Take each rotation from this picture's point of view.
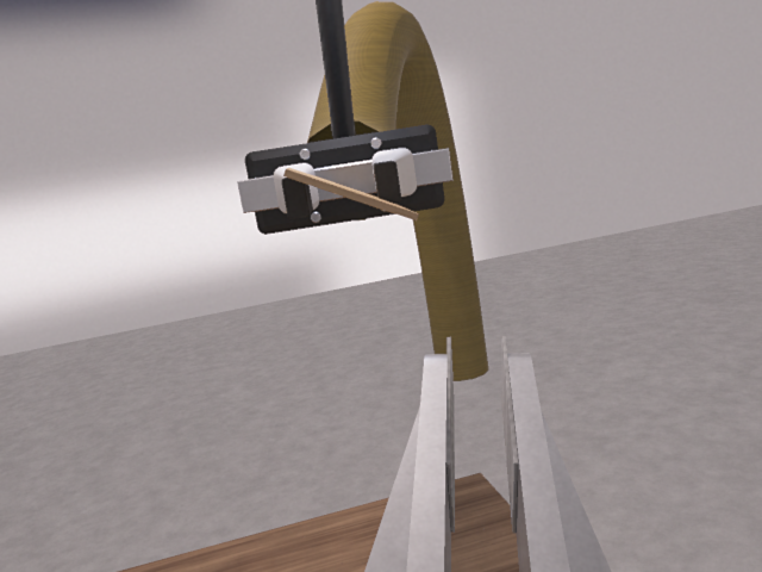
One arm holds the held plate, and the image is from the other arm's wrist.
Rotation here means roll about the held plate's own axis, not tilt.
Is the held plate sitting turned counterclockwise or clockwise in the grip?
Clockwise
